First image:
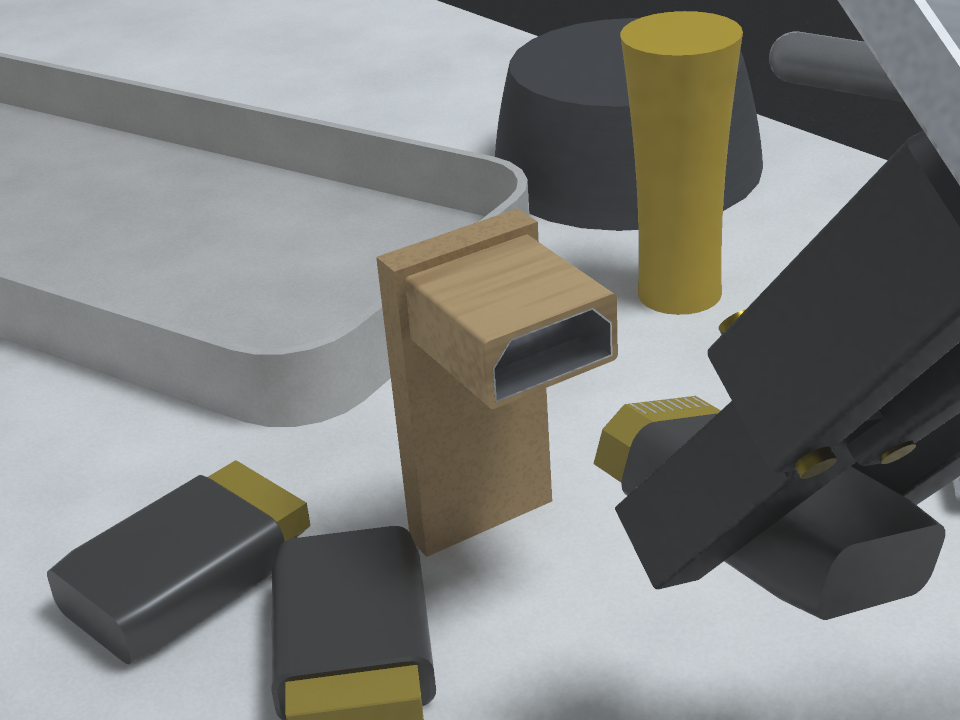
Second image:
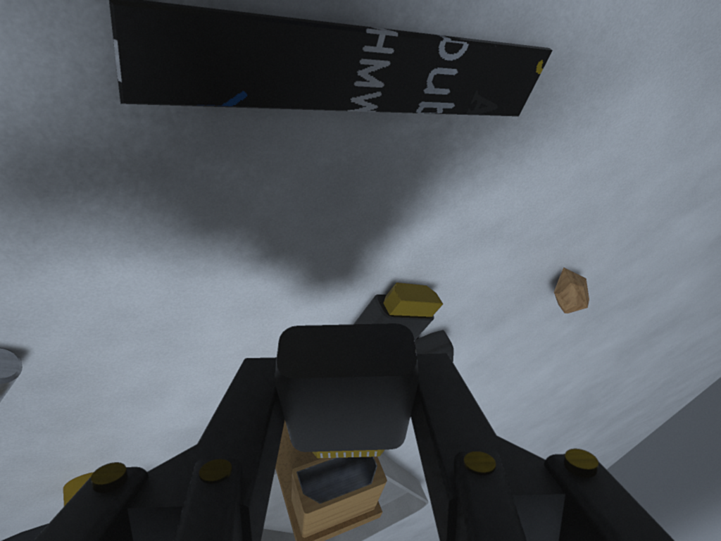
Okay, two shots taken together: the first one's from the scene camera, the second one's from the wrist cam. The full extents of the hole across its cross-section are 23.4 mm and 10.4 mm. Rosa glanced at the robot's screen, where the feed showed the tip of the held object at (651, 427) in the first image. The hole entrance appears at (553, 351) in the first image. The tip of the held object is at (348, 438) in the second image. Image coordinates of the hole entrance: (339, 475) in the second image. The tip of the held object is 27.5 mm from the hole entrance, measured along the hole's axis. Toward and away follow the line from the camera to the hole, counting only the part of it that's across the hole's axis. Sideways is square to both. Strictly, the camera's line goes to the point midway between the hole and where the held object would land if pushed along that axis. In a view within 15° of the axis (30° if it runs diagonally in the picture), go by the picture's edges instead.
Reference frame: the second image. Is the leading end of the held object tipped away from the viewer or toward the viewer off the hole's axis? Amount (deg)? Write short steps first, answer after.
If it were straight, the held object would be seen about 23° from end-on
It's seen about 20° from end-on
Its tail end leans 23 - 20 = 3° toward the viewer, so its leading end points away from the viewer
Answer: away, 3°

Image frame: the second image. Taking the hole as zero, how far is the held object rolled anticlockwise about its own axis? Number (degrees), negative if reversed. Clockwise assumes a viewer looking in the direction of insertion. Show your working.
Across its leading end, its midline runs from (304, 439) to (391, 437)
Matched to the hole, that would run from (306, 454) to (388, 423)
So it's rolled about 20° clockwise
Answer: -20

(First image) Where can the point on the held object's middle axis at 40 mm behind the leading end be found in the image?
(853, 552)

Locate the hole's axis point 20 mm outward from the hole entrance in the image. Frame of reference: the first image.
(623, 405)

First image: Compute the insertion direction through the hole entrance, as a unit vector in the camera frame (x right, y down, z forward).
[-0.52, -0.43, 0.74]

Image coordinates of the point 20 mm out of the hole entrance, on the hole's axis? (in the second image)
(345, 449)

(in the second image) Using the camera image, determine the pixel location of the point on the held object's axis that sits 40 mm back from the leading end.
(347, 363)

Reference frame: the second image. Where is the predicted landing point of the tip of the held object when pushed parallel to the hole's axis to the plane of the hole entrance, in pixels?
(339, 475)

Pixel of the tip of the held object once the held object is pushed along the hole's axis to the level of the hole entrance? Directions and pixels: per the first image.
(553, 351)
